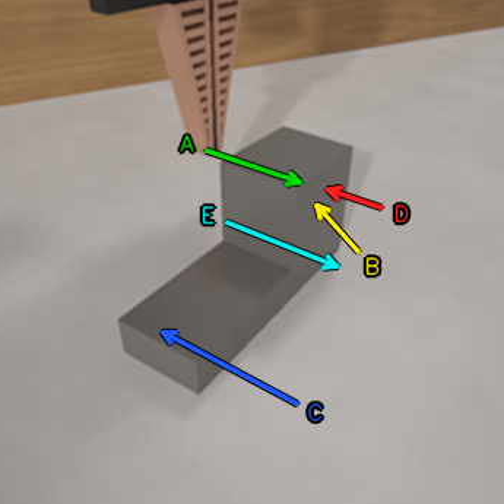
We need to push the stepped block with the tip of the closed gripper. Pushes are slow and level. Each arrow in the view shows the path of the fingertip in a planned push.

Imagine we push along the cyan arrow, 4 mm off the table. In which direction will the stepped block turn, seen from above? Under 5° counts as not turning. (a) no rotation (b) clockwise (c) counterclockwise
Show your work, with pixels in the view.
The push goes from [226, 222] to [336, 266].
In the view, it goes mostly right.
The center of mass is at [267, 236]. Projected to the push's height, it's at [266, 269].
The push's line passes above the center of mass.
Pushing right, above the center of mass, turns it clockwise.
Answer: b
